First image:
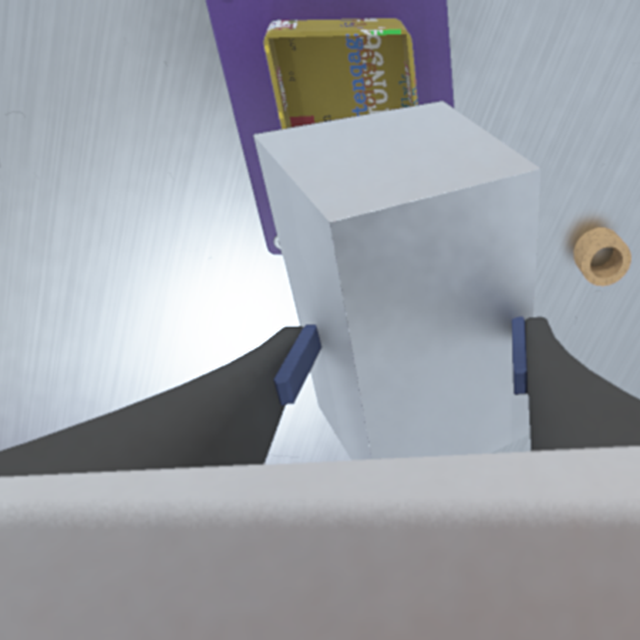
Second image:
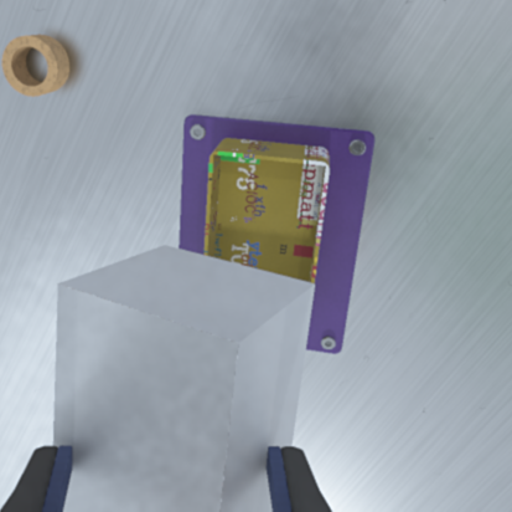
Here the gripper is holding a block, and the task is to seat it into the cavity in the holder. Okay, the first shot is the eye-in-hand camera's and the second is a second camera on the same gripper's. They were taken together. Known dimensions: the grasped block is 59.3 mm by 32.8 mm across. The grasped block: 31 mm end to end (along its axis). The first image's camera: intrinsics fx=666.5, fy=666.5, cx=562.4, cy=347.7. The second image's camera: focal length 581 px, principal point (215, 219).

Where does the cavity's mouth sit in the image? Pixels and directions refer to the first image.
(356, 152)
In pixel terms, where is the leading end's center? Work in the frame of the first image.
(375, 266)
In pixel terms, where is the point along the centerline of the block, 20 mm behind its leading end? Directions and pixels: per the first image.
(422, 320)
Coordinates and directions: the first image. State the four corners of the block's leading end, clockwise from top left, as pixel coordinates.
(253, 134), (442, 101), (455, 353), (318, 406)
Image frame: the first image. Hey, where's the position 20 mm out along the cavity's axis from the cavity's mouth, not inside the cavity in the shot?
(360, 175)
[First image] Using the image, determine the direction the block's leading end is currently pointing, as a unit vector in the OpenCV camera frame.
[-0.59, -0.55, 0.59]
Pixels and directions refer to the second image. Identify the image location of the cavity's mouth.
(260, 251)
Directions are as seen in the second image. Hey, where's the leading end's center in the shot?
(220, 400)
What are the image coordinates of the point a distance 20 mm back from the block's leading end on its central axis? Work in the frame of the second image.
(166, 449)
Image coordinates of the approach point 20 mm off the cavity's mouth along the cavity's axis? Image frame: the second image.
(253, 277)
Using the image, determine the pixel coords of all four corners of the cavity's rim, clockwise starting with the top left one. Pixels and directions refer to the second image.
(213, 154), (326, 166), (303, 340), (203, 325)
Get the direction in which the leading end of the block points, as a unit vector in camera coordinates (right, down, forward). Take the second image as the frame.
[0.48, -0.16, 0.86]
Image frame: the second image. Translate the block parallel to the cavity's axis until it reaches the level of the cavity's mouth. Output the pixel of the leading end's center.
(259, 254)
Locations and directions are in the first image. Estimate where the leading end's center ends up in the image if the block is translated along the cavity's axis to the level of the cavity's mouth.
(357, 149)
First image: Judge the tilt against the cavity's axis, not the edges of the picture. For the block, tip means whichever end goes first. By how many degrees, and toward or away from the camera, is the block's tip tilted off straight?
7 degrees, toward the camera.
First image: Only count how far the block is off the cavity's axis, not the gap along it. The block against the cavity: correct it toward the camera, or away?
away
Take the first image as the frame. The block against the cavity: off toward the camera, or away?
toward the camera
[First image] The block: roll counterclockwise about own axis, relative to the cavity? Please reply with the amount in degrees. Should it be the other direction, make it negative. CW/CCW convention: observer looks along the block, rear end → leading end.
0
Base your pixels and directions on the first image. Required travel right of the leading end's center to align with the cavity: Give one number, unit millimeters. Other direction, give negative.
-0.3
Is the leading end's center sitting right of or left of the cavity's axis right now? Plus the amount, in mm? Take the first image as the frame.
0.3 mm right
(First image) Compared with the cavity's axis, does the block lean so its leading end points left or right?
Left
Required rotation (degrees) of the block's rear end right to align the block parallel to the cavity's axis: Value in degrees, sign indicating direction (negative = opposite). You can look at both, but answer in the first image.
-19
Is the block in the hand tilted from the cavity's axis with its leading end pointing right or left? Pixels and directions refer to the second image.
Right
